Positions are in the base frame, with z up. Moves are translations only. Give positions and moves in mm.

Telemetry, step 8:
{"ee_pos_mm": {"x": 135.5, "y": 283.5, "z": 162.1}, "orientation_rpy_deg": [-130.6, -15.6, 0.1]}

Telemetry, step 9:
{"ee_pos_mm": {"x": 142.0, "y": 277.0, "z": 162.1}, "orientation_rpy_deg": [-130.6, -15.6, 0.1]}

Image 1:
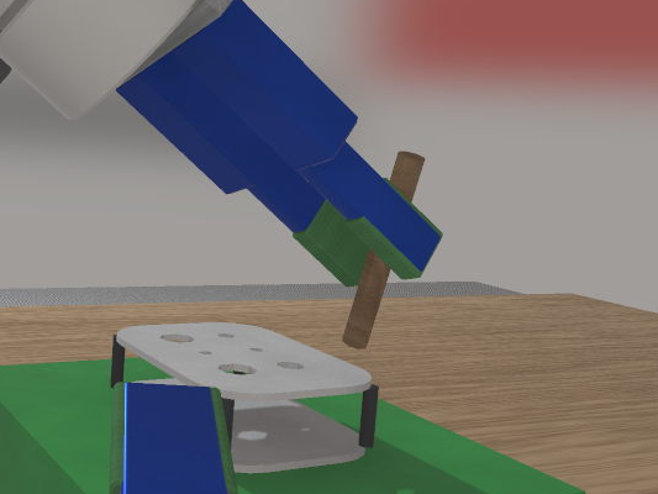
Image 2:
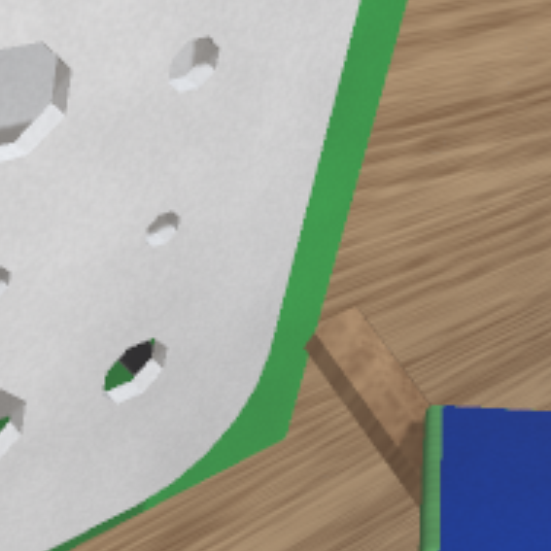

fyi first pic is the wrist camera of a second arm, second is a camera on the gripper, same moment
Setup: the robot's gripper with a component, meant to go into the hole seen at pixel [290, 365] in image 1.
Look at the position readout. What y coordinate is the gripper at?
277.0
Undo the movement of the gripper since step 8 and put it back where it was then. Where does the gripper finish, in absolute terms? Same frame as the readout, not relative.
{"x": 135.5, "y": 283.5, "z": 162.1}
